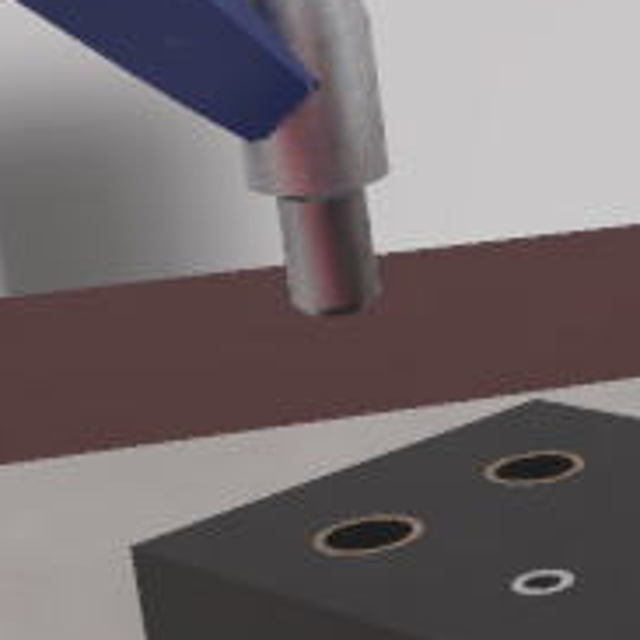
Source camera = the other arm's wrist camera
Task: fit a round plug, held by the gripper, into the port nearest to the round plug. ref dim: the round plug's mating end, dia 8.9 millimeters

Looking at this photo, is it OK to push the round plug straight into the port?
No. Swing the round plug's rear end 5 degrees away from the camera, pivoting on its lower end. Then slide it straight in.
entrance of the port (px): (368, 534)
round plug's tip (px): (337, 307)
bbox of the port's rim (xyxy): [323, 519, 413, 551]
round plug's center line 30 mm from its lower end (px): (296, 21)
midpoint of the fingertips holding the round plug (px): (308, 101)
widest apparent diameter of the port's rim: 92 px
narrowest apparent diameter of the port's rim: 29 px
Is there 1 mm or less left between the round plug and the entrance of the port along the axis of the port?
no
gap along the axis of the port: 25.4 mm
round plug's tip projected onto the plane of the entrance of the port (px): (368, 535)
